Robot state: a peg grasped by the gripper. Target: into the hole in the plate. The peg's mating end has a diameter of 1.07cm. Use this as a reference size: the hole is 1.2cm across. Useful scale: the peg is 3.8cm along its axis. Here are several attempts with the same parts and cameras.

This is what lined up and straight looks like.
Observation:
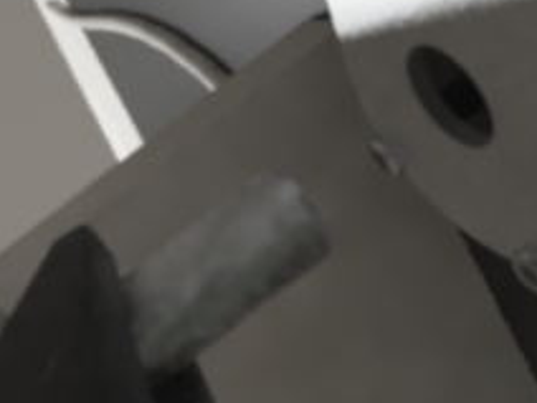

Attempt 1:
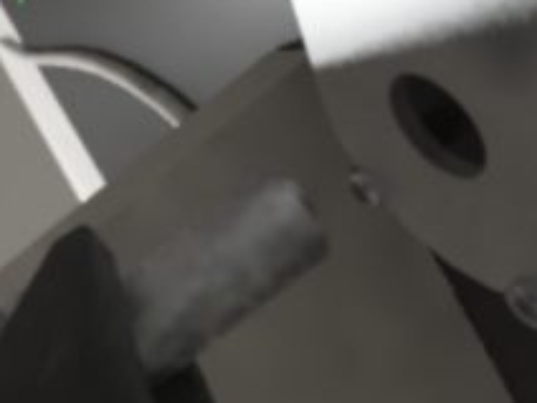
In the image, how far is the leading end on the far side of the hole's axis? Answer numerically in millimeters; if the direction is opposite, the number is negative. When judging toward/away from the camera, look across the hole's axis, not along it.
4.6

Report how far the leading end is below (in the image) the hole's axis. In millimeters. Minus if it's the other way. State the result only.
-2.1
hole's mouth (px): [435, 127]

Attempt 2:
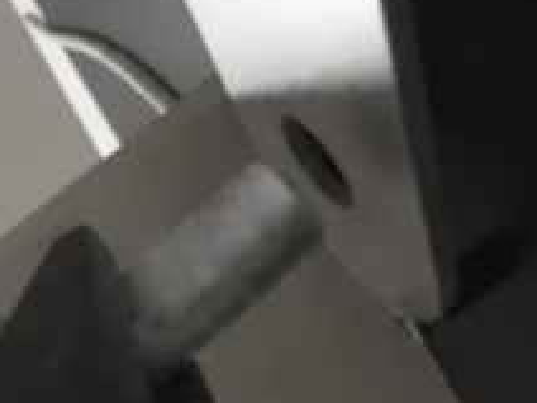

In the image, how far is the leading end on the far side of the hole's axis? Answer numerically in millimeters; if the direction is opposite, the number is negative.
-4.5

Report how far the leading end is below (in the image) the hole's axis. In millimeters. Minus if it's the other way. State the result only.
1.5
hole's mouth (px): [316, 163]
